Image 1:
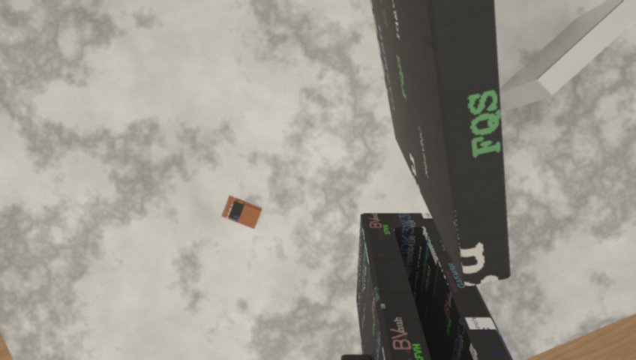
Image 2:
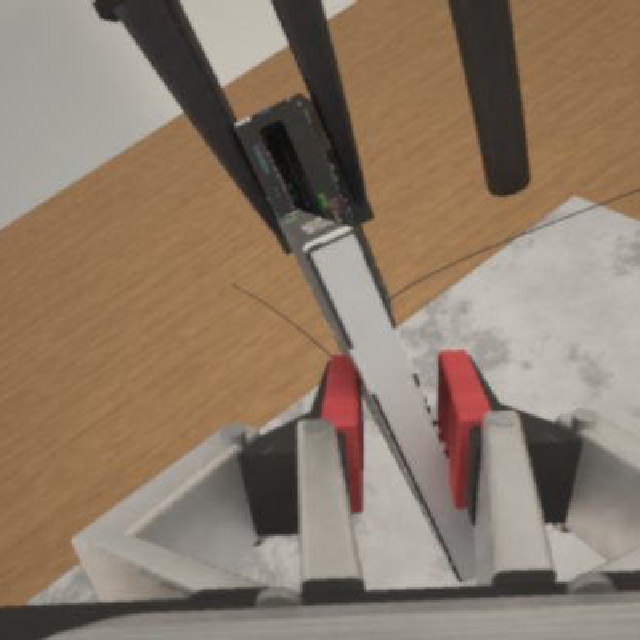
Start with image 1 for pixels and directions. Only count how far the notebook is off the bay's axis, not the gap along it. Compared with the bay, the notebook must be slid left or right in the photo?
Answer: Right
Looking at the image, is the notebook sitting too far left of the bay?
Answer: Yes
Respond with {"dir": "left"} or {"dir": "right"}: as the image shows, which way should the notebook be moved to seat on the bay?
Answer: {"dir": "right"}
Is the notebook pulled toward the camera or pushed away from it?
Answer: pushed
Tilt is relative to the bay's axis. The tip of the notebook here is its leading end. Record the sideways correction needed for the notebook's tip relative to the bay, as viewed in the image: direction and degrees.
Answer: Left, 13°
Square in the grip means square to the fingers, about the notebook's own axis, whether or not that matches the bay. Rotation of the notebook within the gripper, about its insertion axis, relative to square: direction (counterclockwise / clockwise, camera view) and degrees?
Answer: counterclockwise, 20°
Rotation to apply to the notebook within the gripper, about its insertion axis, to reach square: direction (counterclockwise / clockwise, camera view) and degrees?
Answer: clockwise, 20°
